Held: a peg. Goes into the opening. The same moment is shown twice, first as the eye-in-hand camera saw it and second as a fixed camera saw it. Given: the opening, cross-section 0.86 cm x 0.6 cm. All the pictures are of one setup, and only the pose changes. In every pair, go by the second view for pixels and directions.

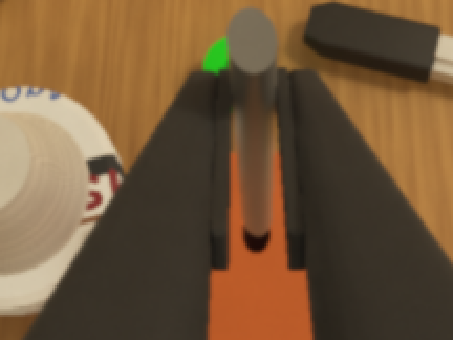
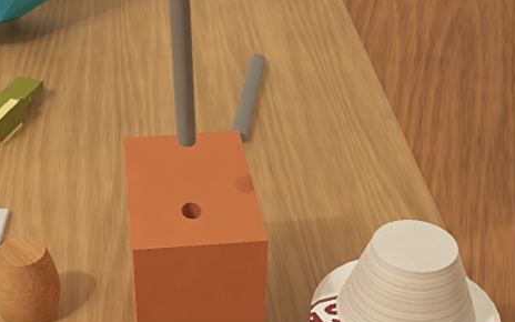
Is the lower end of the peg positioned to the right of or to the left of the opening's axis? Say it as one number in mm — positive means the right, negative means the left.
-1

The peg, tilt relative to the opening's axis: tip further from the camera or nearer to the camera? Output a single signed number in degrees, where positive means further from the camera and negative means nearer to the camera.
2
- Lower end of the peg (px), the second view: (186, 139)
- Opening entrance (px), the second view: (191, 210)
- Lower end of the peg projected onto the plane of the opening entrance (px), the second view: (187, 207)

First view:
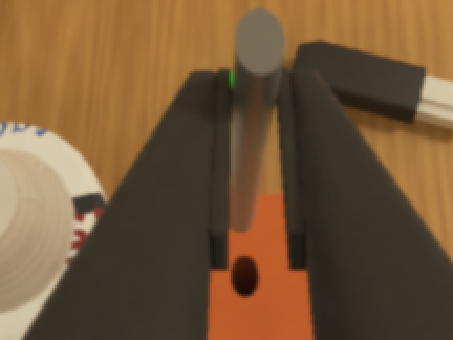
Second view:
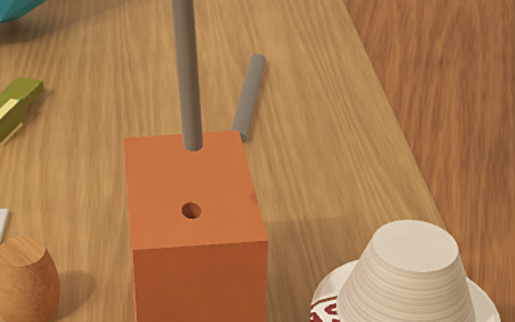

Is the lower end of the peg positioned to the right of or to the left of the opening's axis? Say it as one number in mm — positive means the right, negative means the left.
1

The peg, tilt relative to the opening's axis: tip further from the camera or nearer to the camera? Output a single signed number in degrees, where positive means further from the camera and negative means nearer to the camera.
0
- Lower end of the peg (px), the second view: (193, 143)
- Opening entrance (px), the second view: (191, 210)
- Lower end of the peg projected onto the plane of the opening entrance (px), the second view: (194, 223)
